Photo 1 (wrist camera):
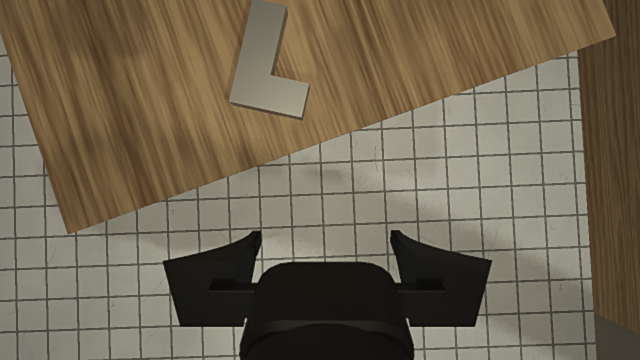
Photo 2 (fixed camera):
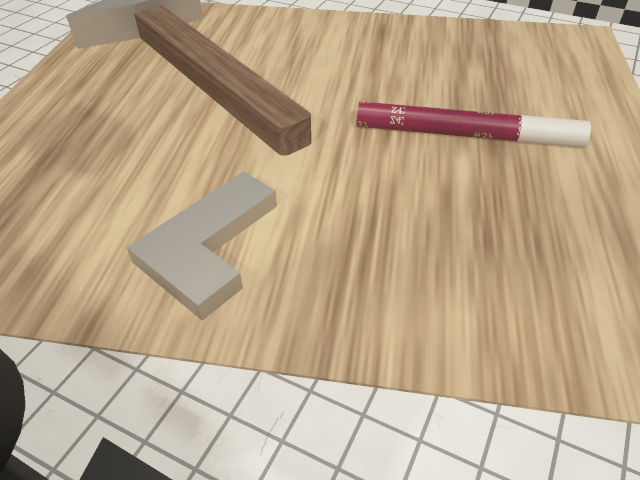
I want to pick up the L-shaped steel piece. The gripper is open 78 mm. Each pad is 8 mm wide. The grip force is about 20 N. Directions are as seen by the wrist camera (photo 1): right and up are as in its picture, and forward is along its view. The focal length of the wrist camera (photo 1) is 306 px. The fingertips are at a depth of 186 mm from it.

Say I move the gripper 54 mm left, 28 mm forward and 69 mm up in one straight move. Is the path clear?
Yes
